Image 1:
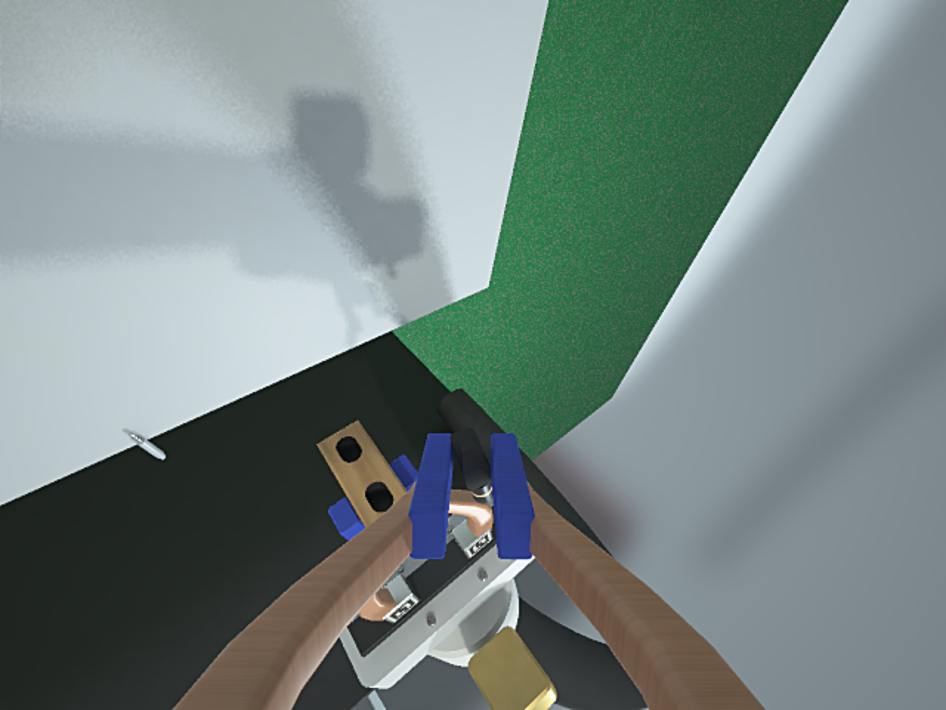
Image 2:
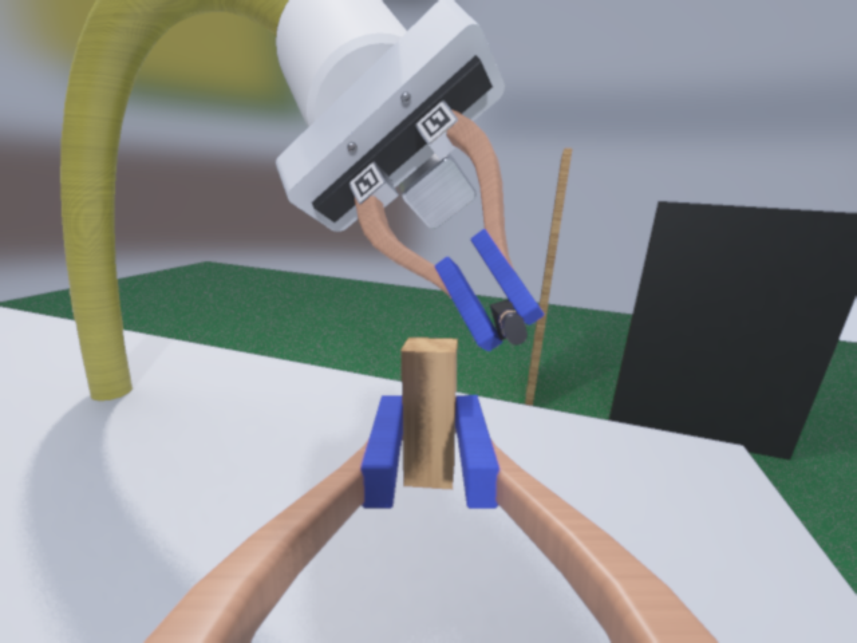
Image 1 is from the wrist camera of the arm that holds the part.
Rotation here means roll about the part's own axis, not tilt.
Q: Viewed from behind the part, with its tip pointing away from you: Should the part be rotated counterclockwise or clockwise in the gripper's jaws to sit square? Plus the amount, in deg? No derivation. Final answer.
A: 20.4° clockwise
